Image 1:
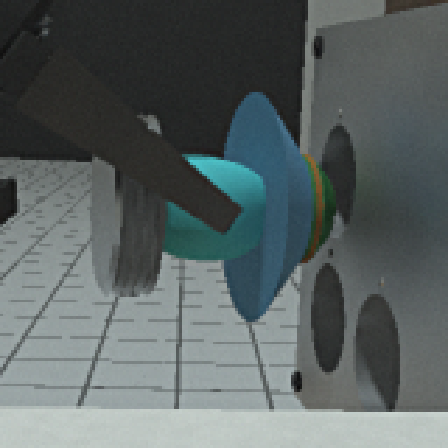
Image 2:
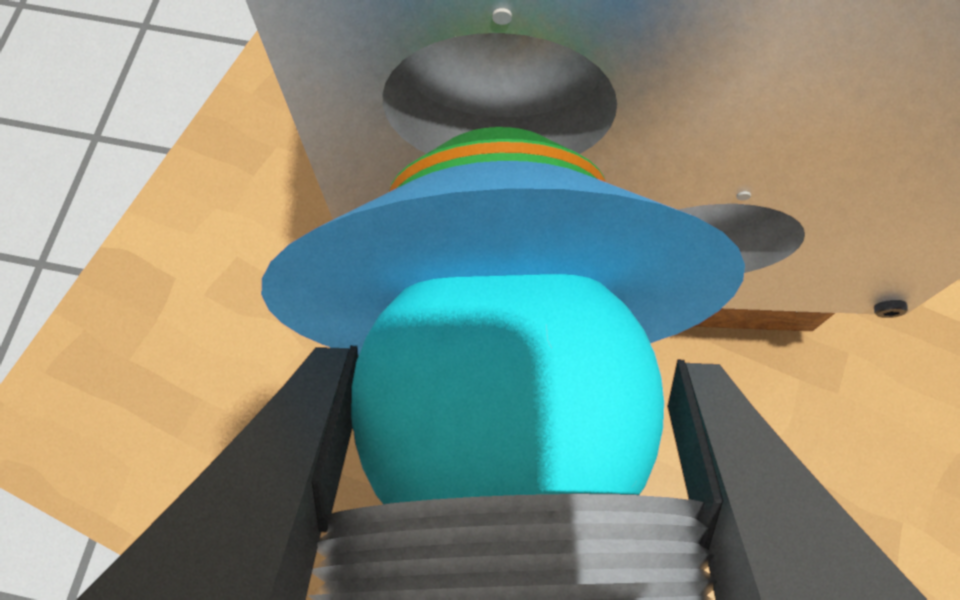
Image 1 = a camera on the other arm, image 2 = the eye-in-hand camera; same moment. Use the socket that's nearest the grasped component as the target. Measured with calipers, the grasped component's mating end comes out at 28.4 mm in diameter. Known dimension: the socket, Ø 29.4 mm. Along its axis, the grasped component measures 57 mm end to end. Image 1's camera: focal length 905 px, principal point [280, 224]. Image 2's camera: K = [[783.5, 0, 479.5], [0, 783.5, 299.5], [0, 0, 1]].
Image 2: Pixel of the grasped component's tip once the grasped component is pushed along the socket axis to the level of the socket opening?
[496, 143]

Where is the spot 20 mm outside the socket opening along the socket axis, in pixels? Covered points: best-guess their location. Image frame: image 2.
[492, 256]

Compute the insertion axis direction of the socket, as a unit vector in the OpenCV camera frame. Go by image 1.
[0.97, 0.02, 0.26]

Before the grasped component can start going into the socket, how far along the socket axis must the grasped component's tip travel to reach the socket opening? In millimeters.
3 mm

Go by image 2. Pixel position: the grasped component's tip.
[495, 162]

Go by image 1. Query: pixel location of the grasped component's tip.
[323, 209]

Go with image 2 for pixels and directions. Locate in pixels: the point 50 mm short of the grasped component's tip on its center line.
[512, 555]

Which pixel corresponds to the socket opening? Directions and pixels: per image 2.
[499, 111]

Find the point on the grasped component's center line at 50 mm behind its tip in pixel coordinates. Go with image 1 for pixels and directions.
[131, 204]

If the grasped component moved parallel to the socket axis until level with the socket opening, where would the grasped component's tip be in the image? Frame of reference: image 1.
[334, 209]

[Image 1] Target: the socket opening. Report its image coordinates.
[336, 181]

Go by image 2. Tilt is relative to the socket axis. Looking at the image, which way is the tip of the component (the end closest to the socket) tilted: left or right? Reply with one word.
left

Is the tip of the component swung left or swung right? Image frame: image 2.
It's swung left.

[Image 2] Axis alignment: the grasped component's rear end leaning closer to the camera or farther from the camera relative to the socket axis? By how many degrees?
0°

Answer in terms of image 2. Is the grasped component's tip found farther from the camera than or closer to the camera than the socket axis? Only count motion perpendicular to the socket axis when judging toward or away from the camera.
Farther

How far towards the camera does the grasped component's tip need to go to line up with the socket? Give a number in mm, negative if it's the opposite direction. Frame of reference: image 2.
7
